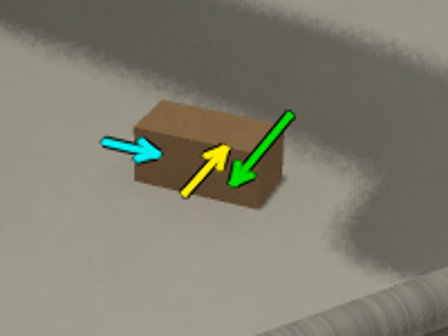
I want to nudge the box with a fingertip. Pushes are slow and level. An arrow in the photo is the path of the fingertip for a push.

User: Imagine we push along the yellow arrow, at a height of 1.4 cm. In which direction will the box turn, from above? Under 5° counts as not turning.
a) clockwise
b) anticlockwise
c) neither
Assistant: b
